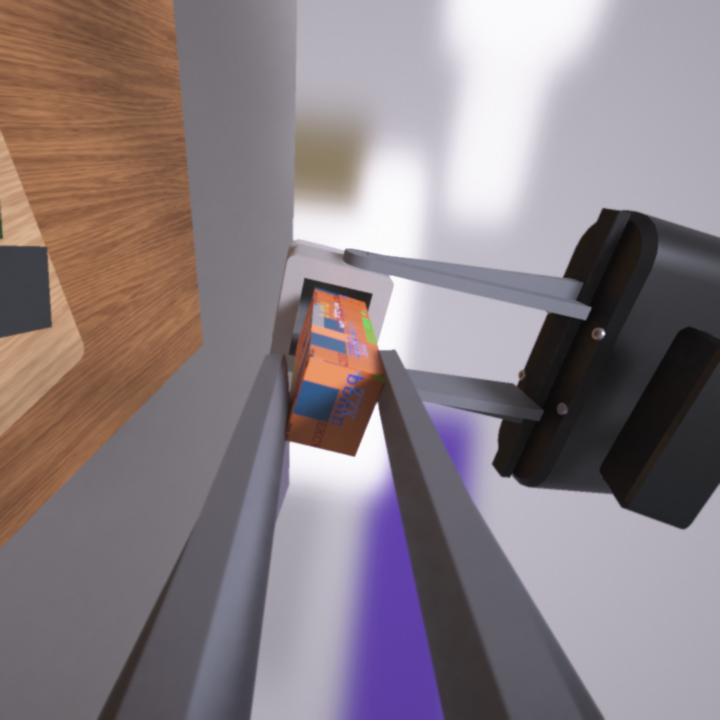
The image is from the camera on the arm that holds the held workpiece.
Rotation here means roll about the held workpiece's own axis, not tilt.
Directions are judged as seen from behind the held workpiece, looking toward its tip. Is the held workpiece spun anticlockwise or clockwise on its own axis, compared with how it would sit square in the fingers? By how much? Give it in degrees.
clockwise, 20°
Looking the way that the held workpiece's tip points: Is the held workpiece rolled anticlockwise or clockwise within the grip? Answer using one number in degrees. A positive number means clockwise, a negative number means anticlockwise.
20
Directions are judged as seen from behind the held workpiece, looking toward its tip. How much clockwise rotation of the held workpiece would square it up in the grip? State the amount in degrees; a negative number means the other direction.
-20
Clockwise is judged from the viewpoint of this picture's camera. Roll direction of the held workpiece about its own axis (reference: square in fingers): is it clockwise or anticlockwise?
clockwise
